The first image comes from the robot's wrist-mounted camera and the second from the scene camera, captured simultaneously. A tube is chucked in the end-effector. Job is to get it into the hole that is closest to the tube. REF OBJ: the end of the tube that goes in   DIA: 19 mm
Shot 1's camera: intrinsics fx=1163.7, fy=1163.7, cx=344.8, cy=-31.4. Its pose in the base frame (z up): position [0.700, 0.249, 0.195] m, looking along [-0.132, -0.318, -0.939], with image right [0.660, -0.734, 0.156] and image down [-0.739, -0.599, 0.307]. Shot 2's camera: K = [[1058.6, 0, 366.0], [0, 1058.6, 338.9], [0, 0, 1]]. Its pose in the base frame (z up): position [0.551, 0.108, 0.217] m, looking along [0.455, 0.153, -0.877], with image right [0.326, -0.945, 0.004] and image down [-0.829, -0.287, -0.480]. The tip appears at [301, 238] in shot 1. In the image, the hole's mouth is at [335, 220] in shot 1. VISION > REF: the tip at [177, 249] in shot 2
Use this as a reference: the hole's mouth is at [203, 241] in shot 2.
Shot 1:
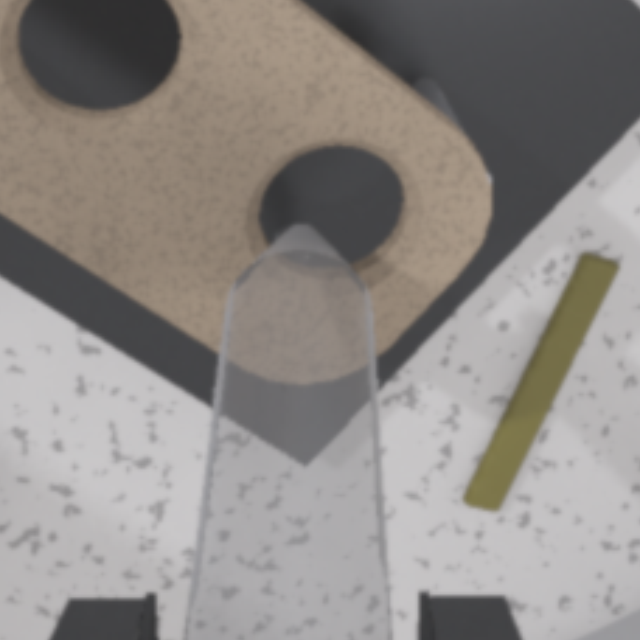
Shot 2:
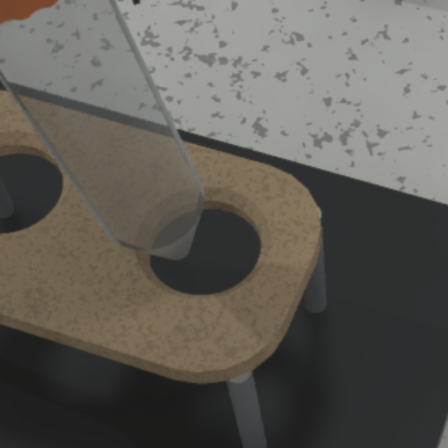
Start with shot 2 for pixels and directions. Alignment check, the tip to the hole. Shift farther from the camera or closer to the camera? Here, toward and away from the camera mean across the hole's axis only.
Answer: farther

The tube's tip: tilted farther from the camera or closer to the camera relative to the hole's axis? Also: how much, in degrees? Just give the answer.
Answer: 3° farther

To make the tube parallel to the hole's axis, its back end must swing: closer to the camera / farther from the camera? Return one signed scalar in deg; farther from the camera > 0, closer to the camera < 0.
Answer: 3

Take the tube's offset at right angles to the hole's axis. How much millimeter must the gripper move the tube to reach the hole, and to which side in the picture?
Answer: 5.0 mm to the right

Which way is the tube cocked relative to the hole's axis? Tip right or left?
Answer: right

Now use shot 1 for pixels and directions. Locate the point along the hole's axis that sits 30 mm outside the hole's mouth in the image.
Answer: [372, 346]

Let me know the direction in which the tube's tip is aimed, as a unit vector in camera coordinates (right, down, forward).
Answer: [-0.02, -0.35, 0.94]

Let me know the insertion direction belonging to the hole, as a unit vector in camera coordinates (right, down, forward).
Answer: [-0.16, -0.31, 0.94]

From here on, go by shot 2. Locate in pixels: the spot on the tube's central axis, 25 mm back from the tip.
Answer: [137, 178]

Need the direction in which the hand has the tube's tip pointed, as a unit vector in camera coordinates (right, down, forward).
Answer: [0.11, 0.40, 0.91]

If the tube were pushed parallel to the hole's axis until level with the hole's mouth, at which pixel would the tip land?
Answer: [179, 255]

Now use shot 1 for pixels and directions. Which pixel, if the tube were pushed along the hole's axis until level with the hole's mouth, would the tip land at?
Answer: [300, 230]

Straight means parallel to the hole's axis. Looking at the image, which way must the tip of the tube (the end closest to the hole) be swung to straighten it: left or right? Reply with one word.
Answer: left
